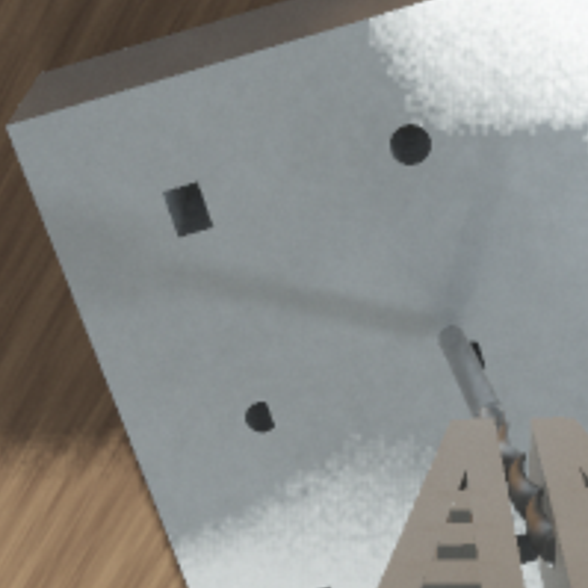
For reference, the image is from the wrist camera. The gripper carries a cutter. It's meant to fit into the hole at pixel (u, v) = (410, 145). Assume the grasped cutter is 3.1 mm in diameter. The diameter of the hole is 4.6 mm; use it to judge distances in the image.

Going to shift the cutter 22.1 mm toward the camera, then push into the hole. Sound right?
No. Swing the cutter's tail end 5° left and 3° away from the camera, pivoting on its leading end. Then make that move, and guide it straight in.
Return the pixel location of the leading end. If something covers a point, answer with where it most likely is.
(451, 337)
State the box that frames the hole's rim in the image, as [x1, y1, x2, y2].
[389, 124, 431, 165]
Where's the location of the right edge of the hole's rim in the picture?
(431, 140)
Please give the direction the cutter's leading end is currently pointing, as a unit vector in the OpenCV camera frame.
[-0.13, -0.34, 0.93]
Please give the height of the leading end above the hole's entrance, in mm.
2.4 mm
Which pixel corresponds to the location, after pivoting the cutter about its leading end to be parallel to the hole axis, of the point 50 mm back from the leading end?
(500, 563)
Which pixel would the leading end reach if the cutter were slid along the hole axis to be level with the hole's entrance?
(449, 329)
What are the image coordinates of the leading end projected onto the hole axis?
(411, 151)
